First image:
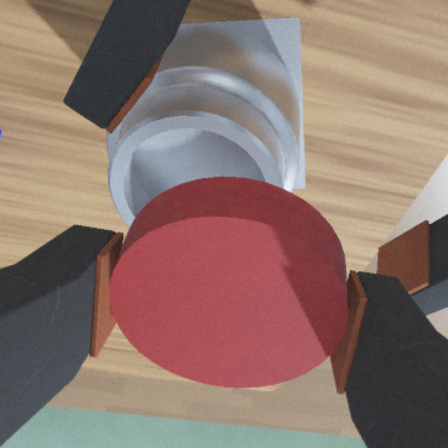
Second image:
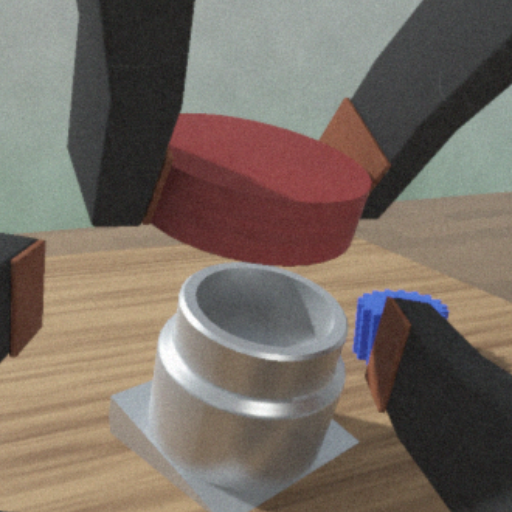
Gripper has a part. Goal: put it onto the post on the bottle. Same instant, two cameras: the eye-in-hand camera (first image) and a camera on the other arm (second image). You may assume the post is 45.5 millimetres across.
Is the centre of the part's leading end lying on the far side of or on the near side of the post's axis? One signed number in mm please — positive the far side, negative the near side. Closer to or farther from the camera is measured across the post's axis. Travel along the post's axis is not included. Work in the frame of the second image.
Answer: -7

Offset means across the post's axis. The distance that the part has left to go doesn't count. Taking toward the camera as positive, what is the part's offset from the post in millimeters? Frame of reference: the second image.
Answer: 7 mm

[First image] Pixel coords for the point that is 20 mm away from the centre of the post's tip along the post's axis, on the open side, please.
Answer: [184, 243]

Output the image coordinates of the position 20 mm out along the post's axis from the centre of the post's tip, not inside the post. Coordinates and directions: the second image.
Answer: [282, 235]

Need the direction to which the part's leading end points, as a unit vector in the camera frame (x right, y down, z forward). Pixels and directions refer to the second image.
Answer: [-0.21, 0.81, 0.55]

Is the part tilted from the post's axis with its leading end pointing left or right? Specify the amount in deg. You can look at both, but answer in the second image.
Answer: 1.0° left

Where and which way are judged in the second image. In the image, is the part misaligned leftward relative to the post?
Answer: Yes

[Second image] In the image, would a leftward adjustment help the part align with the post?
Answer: No

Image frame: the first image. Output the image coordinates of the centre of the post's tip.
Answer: [195, 194]

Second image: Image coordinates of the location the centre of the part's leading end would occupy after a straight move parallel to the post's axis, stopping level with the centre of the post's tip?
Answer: [224, 309]

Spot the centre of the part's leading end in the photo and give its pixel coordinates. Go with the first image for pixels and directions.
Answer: [234, 271]

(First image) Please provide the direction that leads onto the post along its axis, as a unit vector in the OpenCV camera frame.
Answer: [0.04, -0.71, 0.71]

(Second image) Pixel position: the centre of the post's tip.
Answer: [265, 303]

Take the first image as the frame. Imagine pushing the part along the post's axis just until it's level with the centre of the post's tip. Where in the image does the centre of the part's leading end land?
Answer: [243, 202]

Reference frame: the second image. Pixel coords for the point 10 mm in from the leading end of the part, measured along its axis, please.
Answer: [253, 168]

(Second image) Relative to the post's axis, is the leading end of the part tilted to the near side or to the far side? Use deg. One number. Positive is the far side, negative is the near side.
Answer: -0.6

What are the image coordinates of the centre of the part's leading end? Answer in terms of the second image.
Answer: [244, 210]
